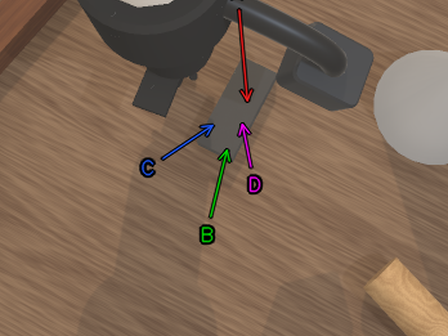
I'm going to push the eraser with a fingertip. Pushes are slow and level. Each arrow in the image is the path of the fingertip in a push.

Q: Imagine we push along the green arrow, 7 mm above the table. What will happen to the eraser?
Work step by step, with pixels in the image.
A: The push goes from (210, 217) to (227, 150).
In the image, it goes mostly up.
The center of mass is at (237, 109).
The push's line passes through the center of mass.
Pushing up, through the center of mass, slides it with almost no turn.
Answer: It slides along with almost no turn.
